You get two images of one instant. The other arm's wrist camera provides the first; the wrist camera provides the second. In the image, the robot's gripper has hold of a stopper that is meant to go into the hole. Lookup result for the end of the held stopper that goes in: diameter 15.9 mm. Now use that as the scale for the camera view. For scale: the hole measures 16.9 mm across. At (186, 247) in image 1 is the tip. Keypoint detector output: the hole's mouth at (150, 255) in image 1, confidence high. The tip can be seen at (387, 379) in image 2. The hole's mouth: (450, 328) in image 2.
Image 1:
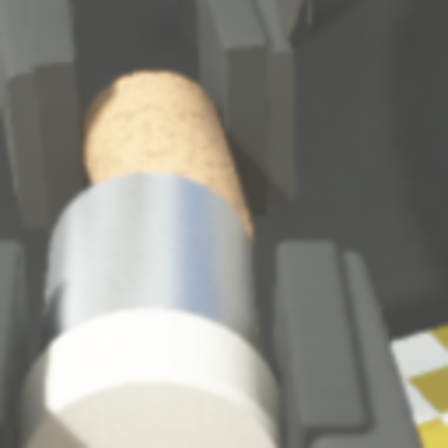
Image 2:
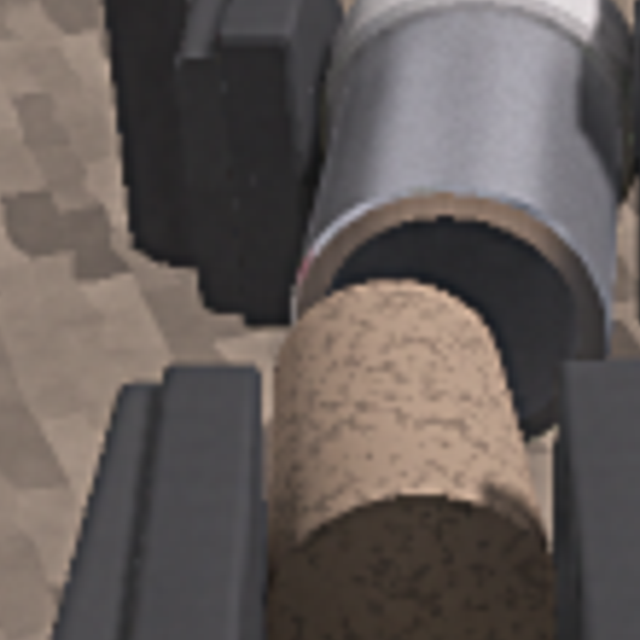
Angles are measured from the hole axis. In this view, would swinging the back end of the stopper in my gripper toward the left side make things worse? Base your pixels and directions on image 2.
No
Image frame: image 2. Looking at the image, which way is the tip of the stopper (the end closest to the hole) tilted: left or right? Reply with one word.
left
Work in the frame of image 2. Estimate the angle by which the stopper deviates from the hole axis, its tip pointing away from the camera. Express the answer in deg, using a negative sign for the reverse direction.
+2
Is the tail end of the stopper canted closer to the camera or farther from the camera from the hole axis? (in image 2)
closer
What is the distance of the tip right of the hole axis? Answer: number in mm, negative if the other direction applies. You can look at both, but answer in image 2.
-3.5
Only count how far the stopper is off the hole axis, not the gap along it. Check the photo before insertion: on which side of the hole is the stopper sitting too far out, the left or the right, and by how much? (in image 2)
The left, 3.5 mm
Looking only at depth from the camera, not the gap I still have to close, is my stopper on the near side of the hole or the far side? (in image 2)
It's on the far side.
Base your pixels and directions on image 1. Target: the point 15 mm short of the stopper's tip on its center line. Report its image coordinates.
(163, 176)
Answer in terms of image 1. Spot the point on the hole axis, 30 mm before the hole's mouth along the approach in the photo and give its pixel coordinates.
(150, 117)
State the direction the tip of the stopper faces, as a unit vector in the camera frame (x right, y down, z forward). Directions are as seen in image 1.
[0.16, 0.48, -0.86]
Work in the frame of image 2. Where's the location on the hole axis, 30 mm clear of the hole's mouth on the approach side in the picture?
(408, 614)
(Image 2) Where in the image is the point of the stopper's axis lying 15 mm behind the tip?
(402, 514)
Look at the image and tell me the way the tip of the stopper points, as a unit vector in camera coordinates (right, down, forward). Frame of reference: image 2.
[-0.07, -0.48, 0.87]
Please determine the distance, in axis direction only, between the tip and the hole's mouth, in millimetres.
3.8
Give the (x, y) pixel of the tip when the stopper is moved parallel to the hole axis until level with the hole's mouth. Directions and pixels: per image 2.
(392, 347)
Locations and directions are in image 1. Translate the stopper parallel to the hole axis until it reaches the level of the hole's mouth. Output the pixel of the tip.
(187, 266)
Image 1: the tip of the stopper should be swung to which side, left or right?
left
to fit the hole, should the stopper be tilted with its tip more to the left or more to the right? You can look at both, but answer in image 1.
left
